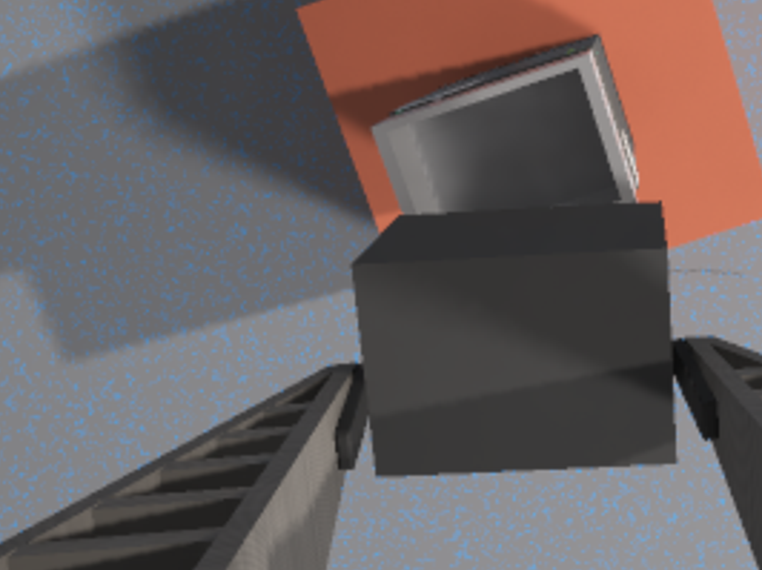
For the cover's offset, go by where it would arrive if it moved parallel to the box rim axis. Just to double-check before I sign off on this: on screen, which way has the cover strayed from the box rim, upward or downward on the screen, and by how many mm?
Downward, 20 mm

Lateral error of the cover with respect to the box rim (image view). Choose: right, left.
Right

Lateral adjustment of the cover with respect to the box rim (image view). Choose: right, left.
Left

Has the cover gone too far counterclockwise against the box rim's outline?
No
